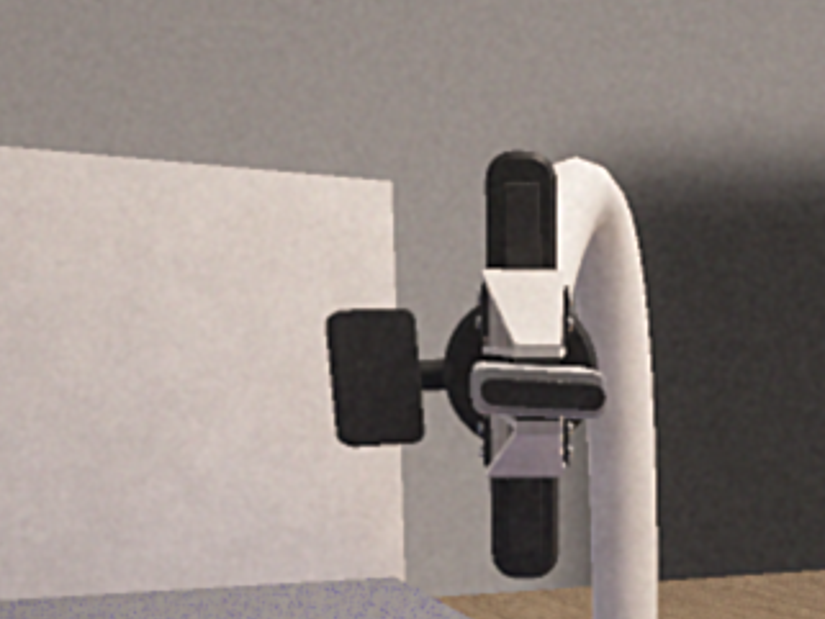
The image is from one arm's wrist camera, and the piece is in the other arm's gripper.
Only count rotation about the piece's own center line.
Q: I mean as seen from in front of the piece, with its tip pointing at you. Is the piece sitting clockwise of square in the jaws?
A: Yes
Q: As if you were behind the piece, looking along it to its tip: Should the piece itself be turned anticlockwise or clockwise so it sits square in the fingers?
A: Clockwise
